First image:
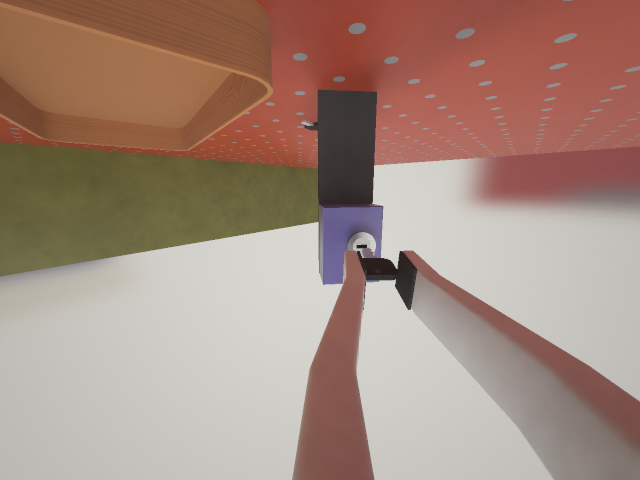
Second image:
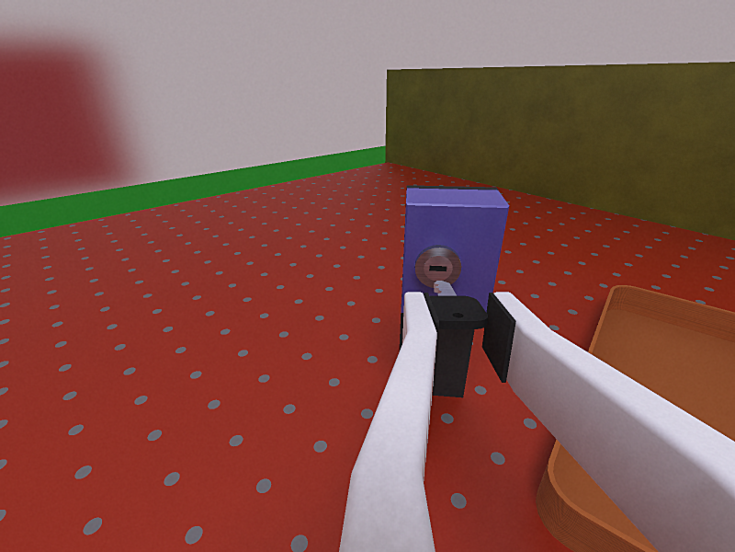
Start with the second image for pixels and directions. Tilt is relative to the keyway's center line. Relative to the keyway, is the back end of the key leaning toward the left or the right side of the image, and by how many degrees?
Toward the right side, 8 degrees

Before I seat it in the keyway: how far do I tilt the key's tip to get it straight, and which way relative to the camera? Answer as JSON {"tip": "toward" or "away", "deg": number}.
{"tip": "toward", "deg": 7}

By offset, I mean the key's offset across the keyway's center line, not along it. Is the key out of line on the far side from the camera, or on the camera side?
On the far side from the camera, 1.0 mm.

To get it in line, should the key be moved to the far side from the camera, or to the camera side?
To the camera side, 1.0 mm.

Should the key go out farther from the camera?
No
